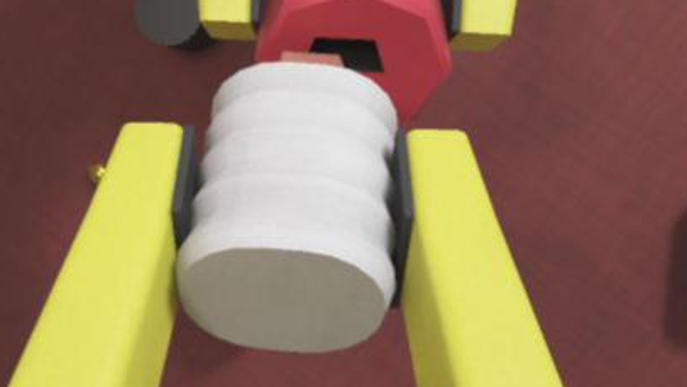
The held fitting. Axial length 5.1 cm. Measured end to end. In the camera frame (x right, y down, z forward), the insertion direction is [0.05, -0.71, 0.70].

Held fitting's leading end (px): (310, 66)
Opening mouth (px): (343, 55)
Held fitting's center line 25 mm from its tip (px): (298, 166)
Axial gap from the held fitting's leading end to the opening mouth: 4.6 mm
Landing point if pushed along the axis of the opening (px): (311, 51)
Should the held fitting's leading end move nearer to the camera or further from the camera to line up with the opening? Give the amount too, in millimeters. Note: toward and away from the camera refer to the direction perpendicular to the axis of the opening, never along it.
0.6 mm further
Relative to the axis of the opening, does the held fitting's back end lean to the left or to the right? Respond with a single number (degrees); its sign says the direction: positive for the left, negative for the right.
2.2
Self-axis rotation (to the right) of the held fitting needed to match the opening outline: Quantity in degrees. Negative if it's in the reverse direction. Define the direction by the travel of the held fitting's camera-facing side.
0.0
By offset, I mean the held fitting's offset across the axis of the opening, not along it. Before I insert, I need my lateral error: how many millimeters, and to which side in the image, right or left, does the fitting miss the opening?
5.8 mm, left
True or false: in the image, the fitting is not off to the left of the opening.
False
